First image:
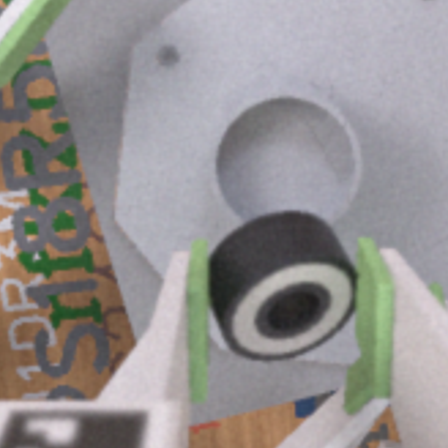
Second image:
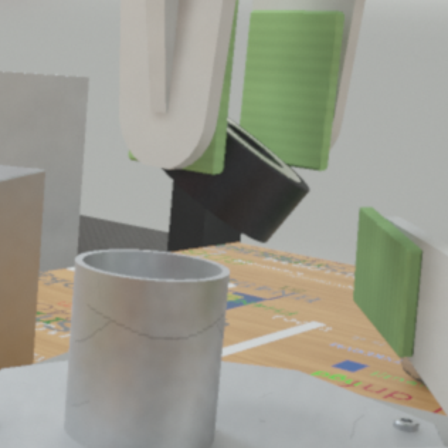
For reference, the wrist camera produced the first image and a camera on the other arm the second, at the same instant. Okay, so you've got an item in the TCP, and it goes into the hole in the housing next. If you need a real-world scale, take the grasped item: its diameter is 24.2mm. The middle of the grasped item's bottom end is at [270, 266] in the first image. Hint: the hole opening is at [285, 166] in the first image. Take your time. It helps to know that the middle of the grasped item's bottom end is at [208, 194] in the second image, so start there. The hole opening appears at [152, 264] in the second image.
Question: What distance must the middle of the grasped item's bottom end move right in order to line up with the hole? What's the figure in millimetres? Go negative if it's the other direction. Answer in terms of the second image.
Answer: -8.4
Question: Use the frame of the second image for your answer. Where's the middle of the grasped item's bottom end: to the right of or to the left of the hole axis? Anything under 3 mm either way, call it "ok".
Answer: Right
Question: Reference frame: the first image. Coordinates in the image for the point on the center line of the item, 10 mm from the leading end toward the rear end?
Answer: [291, 308]
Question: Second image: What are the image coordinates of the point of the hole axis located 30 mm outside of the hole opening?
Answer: [166, 92]
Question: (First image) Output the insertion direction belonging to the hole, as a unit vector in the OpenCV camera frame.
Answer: [-0.03, -0.27, 0.96]
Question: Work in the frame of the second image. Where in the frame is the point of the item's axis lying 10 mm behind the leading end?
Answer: [247, 145]
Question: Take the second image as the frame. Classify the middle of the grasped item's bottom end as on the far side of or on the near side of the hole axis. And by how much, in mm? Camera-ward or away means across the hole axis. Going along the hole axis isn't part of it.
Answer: Near side, 11.8 mm
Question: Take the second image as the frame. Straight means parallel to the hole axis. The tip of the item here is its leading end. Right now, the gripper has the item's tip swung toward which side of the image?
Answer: Left
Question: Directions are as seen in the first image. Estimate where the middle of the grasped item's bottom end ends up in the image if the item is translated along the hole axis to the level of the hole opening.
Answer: [267, 243]
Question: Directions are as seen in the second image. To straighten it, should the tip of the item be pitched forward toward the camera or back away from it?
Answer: The tip should be pitched forward toward the camera.
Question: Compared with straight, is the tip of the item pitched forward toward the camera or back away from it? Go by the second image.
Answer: The tip is pitched back away from the camera.
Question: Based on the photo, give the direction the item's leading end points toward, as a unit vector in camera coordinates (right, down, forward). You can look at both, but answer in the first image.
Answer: [-0.33, -0.67, 0.67]
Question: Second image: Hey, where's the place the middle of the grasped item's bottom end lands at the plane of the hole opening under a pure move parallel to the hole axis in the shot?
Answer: [200, 282]
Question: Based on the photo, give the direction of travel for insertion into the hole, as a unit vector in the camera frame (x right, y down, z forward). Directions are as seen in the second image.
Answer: [-0.07, 0.99, 0.15]
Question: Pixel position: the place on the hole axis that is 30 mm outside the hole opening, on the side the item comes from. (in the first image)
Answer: [295, 204]
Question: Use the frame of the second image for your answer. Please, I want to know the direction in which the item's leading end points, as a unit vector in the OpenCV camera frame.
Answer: [-0.59, 0.76, 0.25]
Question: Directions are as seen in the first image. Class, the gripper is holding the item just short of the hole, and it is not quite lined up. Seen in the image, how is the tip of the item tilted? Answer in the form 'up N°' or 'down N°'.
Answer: up 27°
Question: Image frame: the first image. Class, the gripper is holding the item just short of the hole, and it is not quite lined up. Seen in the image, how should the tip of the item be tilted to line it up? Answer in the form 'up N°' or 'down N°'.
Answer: down 27°
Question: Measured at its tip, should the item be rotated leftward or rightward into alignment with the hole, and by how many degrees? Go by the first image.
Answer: Rightward, 18°
